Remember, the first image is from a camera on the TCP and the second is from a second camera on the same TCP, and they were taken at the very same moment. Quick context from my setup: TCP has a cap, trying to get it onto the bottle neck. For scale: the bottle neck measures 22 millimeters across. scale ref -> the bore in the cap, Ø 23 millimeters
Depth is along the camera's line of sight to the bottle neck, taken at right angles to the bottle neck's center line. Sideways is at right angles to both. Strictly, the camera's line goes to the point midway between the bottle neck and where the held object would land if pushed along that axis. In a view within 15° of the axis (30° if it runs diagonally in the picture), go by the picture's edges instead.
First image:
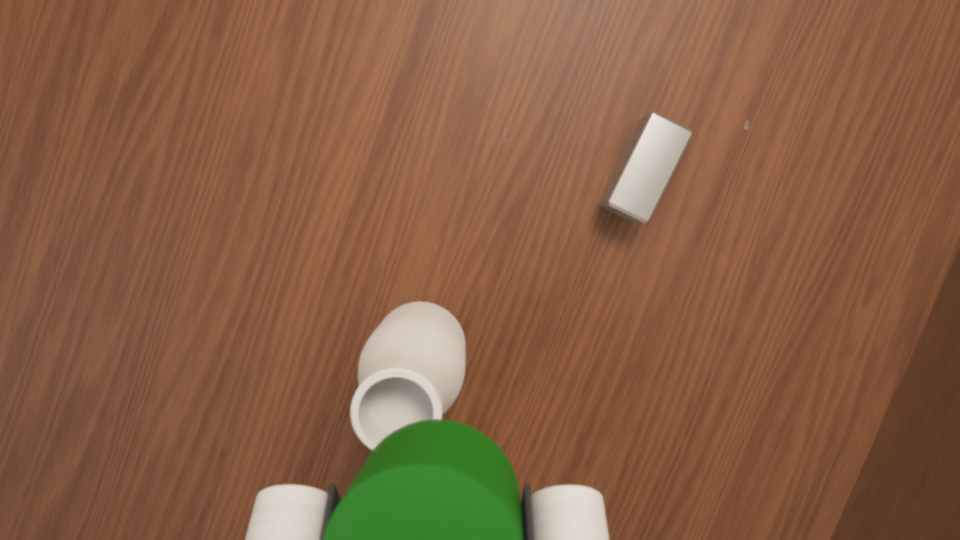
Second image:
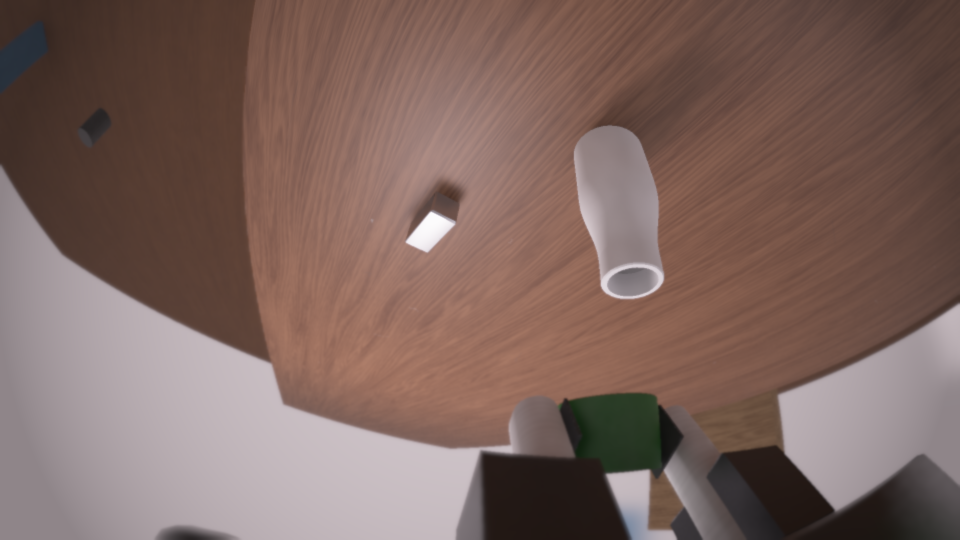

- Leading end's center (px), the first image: (438, 499)
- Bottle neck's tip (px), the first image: (396, 413)
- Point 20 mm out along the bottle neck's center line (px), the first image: (383, 447)
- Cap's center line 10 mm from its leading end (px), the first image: (430, 529)
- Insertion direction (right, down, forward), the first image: [-0.03, -0.09, 1.00]
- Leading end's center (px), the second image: (607, 403)
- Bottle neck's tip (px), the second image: (632, 282)
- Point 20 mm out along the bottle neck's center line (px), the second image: (639, 337)
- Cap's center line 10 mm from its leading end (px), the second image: (608, 439)
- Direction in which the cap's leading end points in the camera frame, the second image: [0.06, -0.85, 0.52]
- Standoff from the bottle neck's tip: 41.5 mm
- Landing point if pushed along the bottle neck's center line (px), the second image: (600, 276)
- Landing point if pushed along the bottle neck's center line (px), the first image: (447, 413)
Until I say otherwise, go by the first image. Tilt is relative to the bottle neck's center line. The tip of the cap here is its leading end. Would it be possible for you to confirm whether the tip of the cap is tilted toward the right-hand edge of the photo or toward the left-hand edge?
It is tilted toward the right-hand edge.
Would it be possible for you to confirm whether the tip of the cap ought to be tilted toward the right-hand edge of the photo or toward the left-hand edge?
It ought to be tilted toward the left-hand edge.
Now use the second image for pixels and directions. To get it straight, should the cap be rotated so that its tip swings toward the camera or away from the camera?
Away from the camera
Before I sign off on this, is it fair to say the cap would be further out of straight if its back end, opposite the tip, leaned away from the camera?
Yes
